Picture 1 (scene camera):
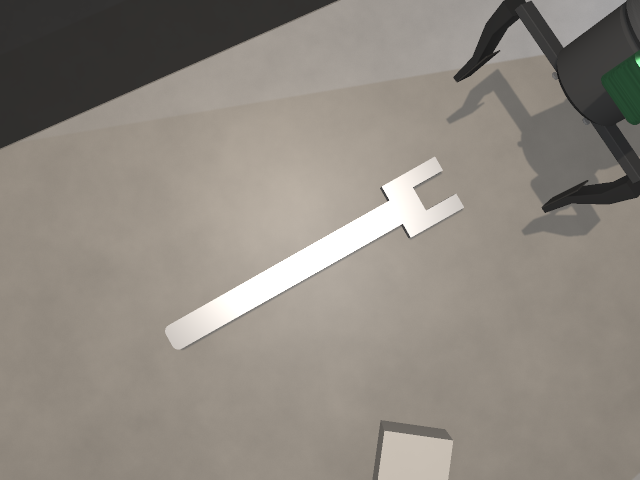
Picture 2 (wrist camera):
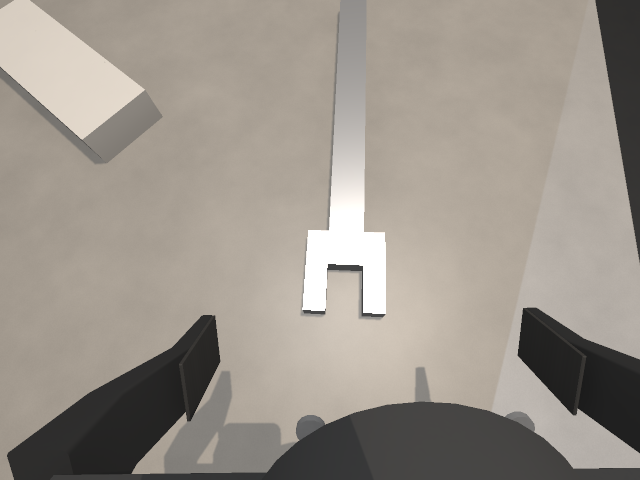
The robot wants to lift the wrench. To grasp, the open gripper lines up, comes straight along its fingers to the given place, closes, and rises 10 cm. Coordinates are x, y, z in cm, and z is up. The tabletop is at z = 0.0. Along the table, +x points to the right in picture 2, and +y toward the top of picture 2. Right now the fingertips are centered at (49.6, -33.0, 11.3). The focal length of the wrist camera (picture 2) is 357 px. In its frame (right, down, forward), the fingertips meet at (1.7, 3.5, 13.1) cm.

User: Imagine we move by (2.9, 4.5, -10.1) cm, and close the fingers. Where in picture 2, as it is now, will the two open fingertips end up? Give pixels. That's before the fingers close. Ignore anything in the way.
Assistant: (311, 284) and (475, 279)

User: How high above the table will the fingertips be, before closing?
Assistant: 1.2 cm

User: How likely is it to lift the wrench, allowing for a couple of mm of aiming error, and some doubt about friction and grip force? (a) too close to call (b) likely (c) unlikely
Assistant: c
